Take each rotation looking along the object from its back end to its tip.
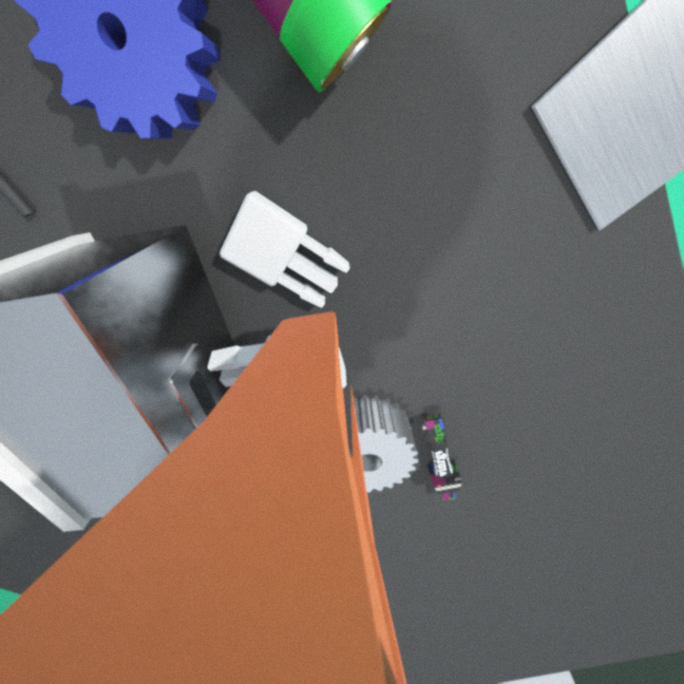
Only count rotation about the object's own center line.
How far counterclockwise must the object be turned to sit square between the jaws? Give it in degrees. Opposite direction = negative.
-16
